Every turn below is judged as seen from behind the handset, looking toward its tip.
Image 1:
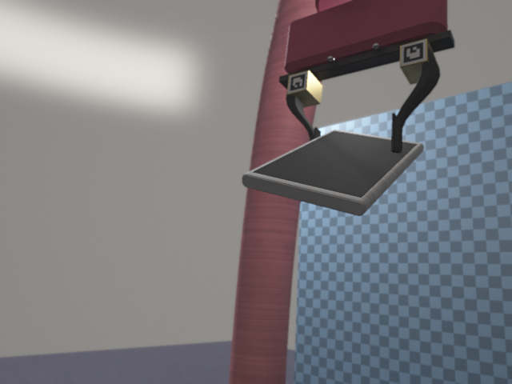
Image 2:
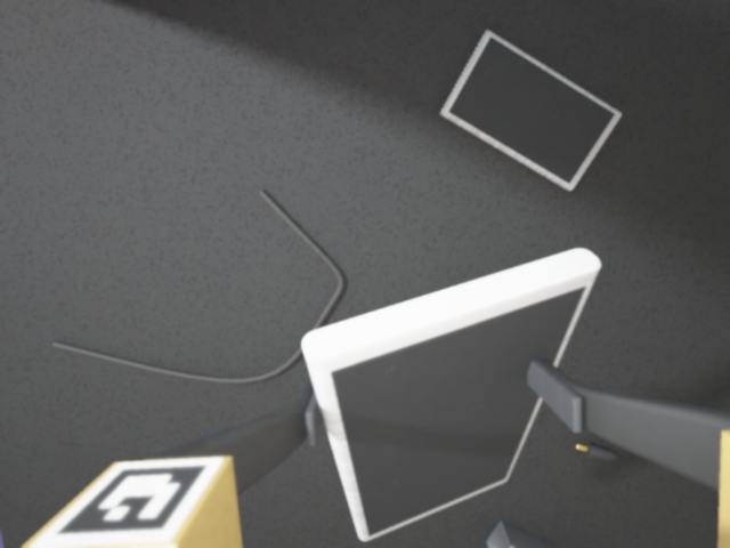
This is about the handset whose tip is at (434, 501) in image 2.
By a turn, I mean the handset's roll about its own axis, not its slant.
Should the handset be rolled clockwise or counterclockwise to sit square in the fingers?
Clockwise
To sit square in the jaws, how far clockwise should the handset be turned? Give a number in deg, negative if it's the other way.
18
